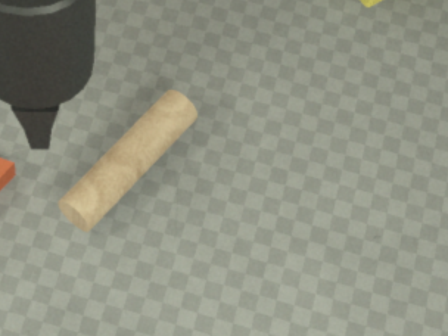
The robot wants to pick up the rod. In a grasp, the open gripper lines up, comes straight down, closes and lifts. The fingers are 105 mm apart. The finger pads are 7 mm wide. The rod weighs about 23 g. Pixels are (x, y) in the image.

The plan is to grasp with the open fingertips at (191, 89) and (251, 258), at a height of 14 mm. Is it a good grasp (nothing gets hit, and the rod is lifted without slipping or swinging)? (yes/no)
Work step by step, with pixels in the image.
Way in: clear.
The fingers overlap it by 6 mm from their tips.
They only catch its edge, so the first finger pushes it aside.
Answer: no
